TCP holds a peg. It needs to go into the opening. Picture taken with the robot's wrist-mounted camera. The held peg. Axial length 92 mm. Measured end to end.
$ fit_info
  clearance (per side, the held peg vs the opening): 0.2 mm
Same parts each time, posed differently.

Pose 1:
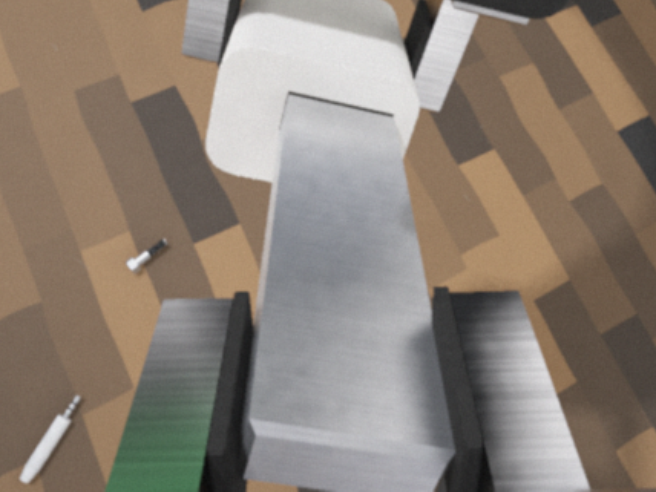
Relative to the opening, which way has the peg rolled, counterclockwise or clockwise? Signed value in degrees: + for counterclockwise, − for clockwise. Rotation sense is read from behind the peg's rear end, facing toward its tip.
0

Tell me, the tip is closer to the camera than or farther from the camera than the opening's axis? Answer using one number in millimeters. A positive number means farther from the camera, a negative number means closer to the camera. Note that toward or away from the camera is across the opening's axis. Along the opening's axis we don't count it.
0.1
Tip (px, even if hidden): (336, 123)
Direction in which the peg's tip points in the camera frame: [-0.02, -0.48, 0.88]

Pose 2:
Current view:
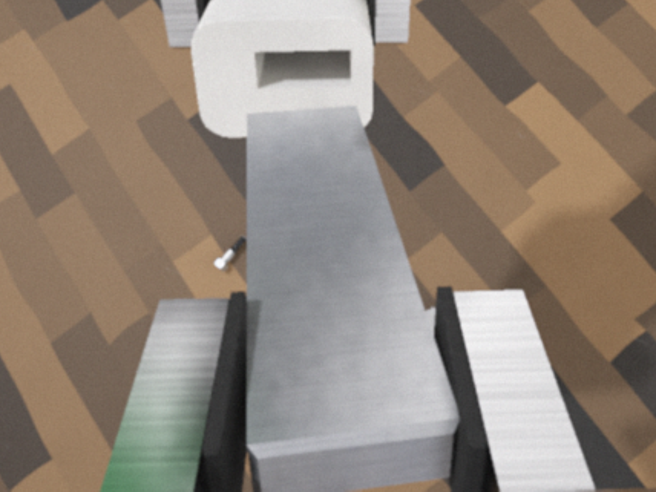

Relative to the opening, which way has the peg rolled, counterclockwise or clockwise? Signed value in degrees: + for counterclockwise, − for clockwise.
0

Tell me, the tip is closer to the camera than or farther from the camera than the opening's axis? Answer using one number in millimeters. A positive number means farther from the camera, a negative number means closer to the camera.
4.1
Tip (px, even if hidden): (302, 127)
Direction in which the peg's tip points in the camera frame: [-0.13, -0.46, 0.88]

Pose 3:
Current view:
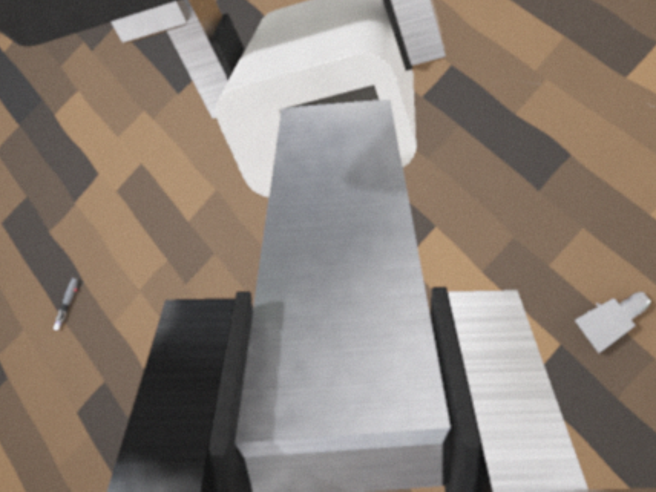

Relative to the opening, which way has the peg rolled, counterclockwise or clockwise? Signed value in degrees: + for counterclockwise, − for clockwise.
-13

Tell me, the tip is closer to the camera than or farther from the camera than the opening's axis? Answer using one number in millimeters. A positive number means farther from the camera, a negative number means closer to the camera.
-4.6
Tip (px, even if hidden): (337, 121)
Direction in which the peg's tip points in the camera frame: [-0.02, -0.48, 0.88]
